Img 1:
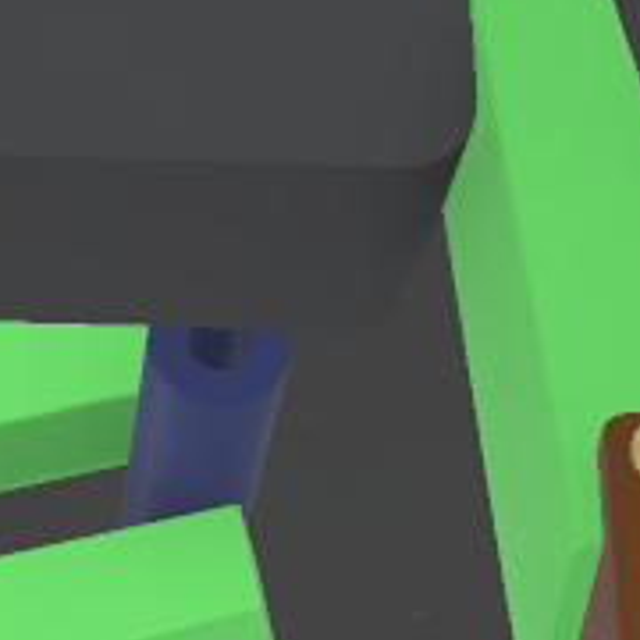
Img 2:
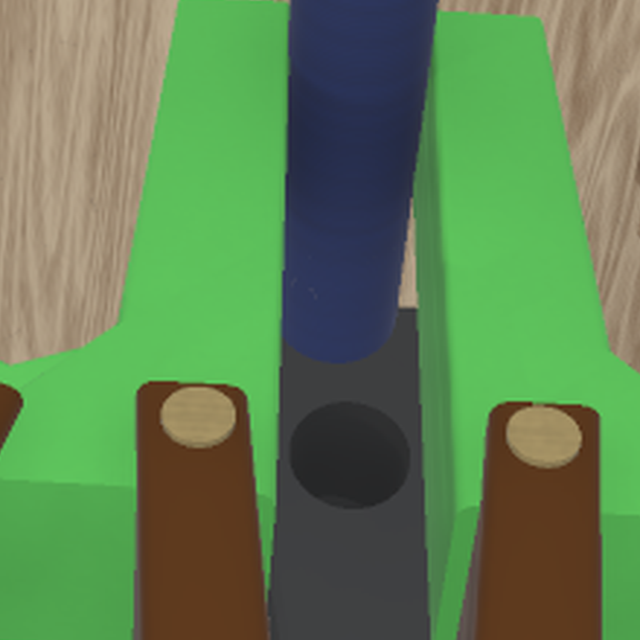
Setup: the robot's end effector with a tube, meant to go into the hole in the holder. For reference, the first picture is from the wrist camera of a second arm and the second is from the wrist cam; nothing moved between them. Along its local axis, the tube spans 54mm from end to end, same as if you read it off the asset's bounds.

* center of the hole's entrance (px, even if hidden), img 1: (176, 207)
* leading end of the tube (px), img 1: (219, 339)
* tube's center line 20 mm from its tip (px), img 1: (198, 443)
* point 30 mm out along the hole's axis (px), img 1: (148, 370)
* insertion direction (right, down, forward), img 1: [0.04, -0.50, -0.86]
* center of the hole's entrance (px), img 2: (349, 454)
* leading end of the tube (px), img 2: (334, 310)
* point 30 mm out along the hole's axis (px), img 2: (384, 273)
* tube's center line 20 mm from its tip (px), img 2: (347, 175)
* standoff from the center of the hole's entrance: 17.9 mm
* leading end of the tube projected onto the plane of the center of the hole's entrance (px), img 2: (318, 414)
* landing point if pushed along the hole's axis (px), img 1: (242, 239)
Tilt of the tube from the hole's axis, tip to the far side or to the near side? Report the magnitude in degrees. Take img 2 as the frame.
far side, 1 deg
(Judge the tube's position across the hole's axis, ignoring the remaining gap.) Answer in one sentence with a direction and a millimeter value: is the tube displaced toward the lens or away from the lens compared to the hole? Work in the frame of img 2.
It is displaced 3.7 mm away from the lens.
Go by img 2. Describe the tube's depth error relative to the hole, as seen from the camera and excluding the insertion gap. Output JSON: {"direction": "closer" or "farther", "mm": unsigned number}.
{"direction": "farther", "mm": 3.7}
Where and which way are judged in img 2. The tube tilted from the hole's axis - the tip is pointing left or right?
right
